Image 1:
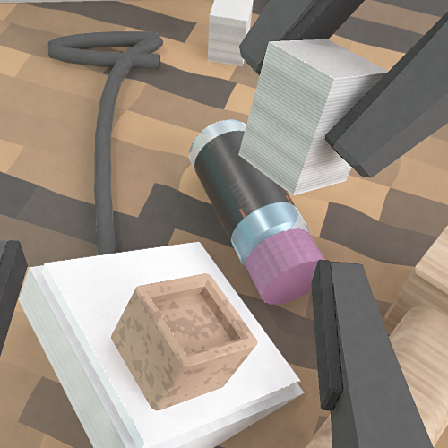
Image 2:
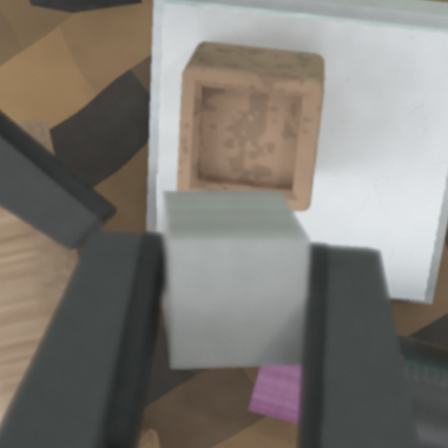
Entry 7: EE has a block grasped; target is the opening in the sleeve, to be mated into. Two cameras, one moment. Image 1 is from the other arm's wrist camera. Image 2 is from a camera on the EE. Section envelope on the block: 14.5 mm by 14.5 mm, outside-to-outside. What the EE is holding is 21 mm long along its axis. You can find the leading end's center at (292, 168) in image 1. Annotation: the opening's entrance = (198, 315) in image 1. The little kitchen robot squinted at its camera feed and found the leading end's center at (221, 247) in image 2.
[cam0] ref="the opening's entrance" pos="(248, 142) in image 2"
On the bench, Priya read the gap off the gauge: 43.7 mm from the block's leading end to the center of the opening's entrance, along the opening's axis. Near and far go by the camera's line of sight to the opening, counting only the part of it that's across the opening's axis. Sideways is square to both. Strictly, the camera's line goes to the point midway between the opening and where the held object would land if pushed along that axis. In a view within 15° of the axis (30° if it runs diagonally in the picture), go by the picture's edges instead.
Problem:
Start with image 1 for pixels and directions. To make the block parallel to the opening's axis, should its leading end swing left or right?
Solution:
Left
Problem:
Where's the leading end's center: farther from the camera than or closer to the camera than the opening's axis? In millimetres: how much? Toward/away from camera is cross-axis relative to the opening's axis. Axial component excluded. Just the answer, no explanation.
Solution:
0.4 mm closer
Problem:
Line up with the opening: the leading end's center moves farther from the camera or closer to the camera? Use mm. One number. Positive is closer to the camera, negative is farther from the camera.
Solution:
-0.4
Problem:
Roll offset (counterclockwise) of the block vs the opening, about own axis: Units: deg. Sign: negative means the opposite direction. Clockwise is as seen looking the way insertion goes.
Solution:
+2.6
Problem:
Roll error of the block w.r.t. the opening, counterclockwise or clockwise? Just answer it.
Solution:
Counterclockwise
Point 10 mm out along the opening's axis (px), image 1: (216, 287)
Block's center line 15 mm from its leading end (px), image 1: (318, 89)
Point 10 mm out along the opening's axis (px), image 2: (243, 161)
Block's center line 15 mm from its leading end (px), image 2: (233, 287)
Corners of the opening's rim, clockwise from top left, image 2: (201, 88), (302, 98), (292, 193), (196, 183)
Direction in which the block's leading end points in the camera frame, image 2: [-0.16, -0.34, 0.92]
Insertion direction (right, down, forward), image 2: [0.03, -0.46, 0.89]
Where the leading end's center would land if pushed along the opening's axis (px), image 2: (248, 139)
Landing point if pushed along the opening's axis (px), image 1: (196, 315)
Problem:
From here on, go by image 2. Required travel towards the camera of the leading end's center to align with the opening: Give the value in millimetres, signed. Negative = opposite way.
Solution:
-0.5
